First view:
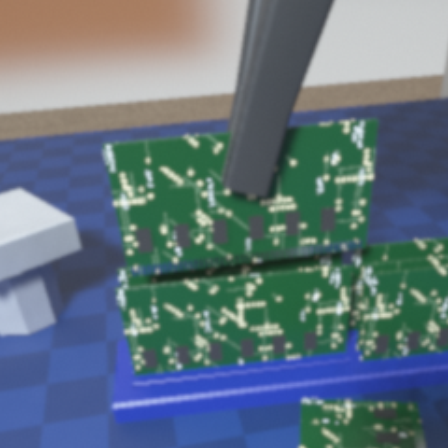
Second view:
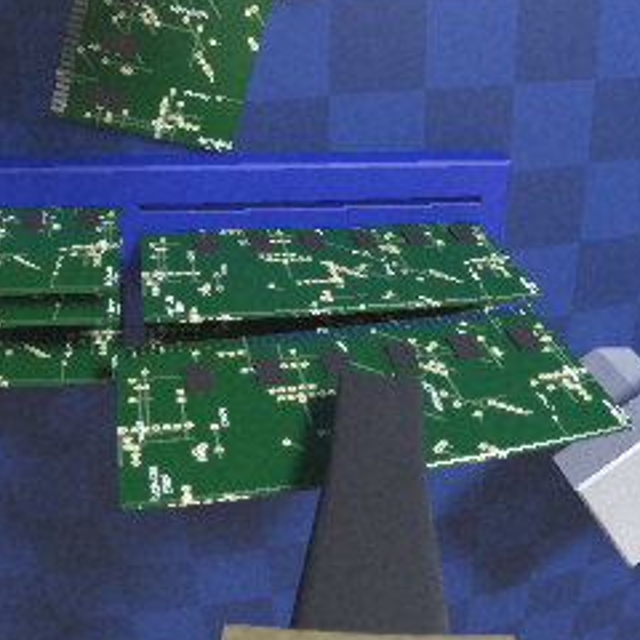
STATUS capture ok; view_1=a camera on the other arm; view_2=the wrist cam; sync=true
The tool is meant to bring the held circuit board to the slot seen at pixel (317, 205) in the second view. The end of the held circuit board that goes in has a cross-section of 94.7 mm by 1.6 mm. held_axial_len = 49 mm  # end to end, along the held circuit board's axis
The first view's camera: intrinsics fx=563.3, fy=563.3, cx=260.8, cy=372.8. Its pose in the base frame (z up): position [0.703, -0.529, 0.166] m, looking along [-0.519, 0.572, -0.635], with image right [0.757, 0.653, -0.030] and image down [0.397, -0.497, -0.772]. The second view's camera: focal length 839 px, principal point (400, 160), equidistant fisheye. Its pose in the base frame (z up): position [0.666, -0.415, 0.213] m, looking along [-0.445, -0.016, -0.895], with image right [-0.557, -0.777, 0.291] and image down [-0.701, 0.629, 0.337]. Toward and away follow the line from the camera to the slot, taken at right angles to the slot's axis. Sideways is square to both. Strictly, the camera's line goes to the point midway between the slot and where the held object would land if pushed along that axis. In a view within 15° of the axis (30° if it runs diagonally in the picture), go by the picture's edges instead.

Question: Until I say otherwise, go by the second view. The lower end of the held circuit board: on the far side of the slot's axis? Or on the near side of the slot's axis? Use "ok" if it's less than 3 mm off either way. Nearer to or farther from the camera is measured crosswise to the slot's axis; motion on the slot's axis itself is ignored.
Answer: Far side
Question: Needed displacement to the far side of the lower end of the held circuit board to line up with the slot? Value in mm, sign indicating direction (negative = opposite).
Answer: -6.0
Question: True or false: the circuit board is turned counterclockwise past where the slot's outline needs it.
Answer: True
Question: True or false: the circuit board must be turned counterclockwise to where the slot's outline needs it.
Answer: False
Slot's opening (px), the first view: (243, 373)
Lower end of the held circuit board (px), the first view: (250, 261)
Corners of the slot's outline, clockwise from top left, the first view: (138, 383), (345, 360), (346, 362), (138, 386)
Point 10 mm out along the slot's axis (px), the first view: (242, 355)
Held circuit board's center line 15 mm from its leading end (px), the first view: (248, 225)
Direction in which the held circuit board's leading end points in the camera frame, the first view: [0.03, 0.77, 0.64]
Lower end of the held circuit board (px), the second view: (332, 331)
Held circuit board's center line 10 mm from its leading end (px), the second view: (343, 355)
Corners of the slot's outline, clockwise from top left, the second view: (146, 205), (474, 197), (473, 203), (146, 212)
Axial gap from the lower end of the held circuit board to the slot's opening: 48.6 mm
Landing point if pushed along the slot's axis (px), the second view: (292, 238)
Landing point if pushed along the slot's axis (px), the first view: (255, 358)
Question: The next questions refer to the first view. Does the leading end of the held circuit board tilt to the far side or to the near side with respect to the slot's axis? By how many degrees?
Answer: 0 degrees
